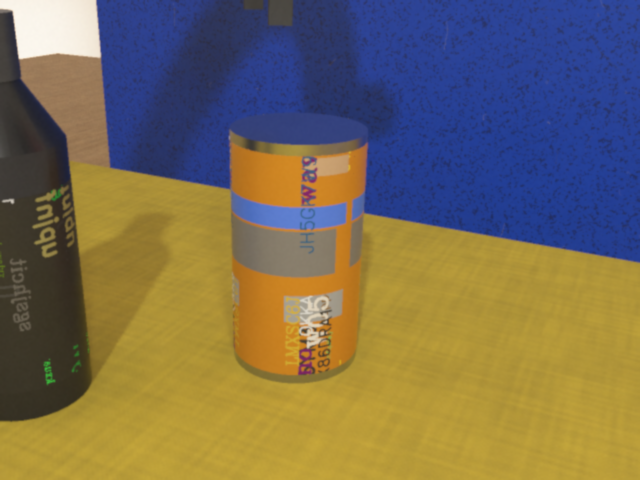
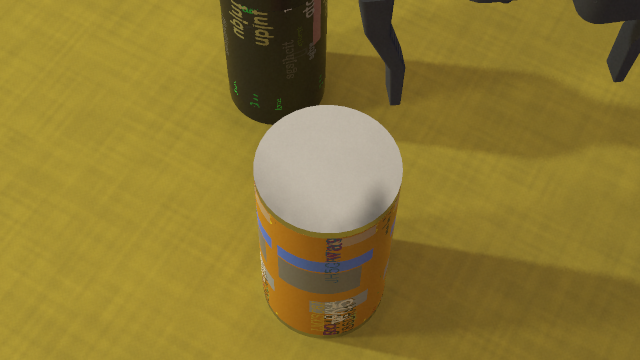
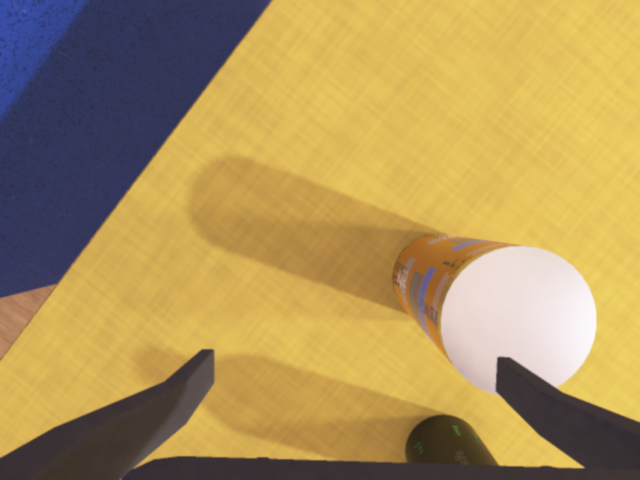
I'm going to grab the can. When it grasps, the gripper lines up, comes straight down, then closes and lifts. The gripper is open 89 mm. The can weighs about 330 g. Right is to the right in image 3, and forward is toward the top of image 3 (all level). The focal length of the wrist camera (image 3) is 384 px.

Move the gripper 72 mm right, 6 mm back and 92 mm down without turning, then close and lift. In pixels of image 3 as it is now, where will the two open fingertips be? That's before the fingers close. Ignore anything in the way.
(391, 314) and (553, 318)

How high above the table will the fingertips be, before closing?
74 mm

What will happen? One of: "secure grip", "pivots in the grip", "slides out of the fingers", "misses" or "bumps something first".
secure grip

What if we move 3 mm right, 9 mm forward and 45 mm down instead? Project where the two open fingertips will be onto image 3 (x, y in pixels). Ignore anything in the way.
(252, 306) and (458, 311)

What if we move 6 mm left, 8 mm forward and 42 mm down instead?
(229, 310) and (439, 315)

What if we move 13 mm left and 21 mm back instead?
(174, 430) and (452, 438)

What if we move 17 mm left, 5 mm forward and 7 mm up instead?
(151, 359) and (450, 367)

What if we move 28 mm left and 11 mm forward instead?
(127, 333) and (408, 340)

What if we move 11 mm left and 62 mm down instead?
(229, 316) and (416, 321)

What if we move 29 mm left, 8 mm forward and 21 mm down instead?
(153, 324) and (393, 330)
